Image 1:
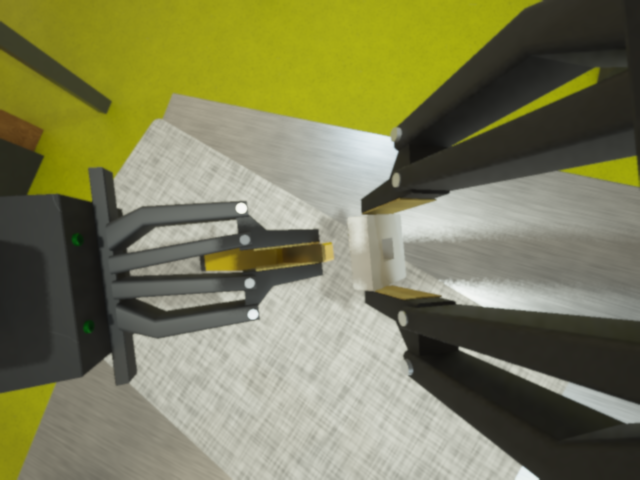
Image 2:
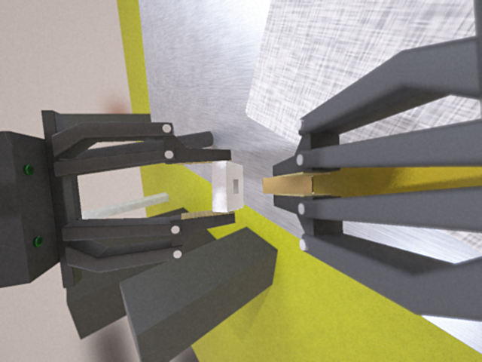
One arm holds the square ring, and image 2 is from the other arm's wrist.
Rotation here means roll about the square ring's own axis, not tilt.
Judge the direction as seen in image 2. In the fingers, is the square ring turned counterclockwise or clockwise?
clockwise
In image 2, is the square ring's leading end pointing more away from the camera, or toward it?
toward
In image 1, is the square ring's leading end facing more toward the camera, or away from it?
away
